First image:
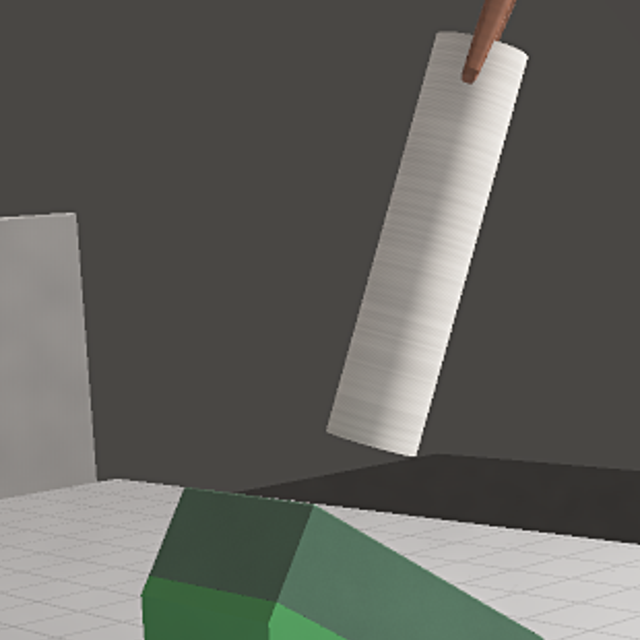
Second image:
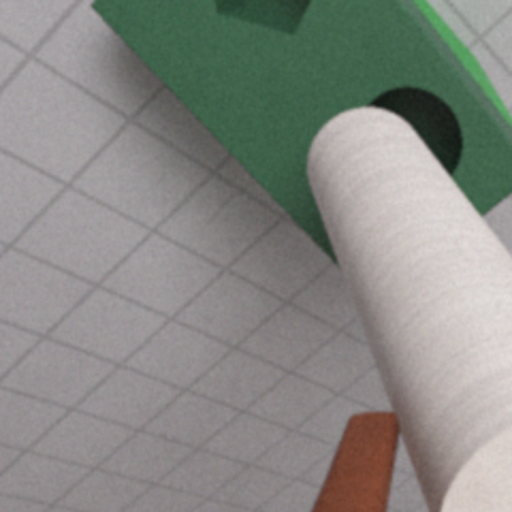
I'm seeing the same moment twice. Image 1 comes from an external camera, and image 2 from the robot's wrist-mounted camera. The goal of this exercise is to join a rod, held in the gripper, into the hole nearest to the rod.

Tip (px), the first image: [370, 443]
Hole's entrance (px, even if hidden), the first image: [334, 535]
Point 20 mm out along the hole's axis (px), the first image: [359, 468]
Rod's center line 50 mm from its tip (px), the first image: [419, 271]
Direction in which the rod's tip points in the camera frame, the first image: [-0.27, 0.96, 0.03]
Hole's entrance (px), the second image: [409, 142]
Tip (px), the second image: [367, 168]
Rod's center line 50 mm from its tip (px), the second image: [419, 262]
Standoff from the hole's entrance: 2.96 cm
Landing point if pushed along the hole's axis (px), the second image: [382, 139]
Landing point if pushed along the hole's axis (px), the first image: [334, 540]
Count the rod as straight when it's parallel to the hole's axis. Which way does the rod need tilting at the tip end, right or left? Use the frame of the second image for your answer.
Right
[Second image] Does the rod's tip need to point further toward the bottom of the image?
Yes
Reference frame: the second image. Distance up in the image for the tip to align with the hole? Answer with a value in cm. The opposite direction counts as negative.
-0.06
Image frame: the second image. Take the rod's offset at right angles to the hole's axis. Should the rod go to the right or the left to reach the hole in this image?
The right
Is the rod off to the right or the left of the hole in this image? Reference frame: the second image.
The left
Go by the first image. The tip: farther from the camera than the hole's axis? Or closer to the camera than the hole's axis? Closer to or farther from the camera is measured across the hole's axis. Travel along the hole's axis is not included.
Farther
